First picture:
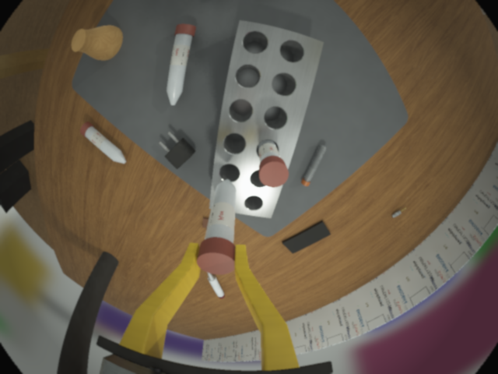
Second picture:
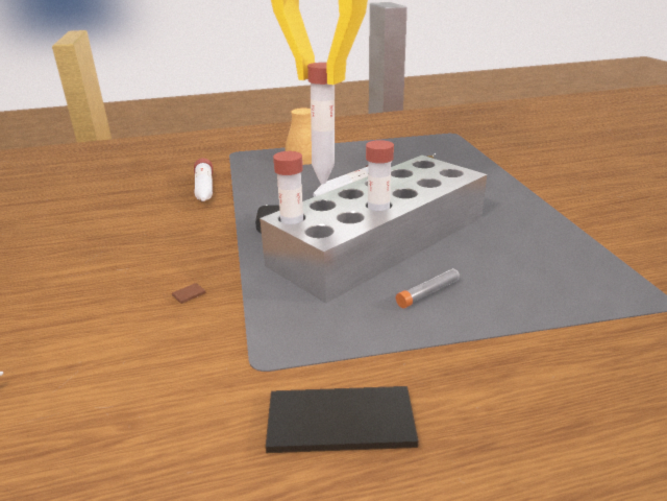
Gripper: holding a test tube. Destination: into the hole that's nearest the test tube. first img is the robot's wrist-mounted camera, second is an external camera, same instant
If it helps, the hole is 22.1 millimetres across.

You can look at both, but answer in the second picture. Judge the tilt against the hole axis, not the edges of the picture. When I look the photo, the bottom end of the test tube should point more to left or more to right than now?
right

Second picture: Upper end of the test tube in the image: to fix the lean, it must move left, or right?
left

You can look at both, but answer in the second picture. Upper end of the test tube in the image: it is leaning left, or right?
right
